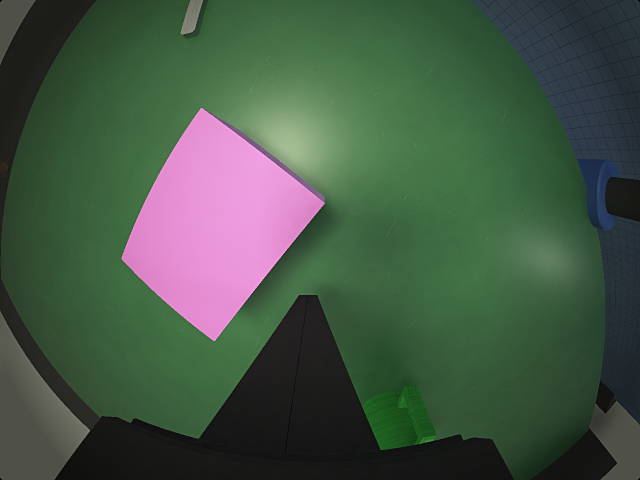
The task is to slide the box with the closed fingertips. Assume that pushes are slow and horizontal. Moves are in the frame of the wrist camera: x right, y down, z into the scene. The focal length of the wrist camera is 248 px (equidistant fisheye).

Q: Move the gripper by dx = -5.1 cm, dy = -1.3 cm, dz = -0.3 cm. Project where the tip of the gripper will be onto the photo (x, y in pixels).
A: [227, 276]

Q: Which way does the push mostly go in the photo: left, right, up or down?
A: left

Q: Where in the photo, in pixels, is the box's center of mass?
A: [221, 225]

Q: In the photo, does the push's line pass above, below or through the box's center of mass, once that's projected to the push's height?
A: Below it

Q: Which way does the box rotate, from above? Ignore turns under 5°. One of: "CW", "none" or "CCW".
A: CW
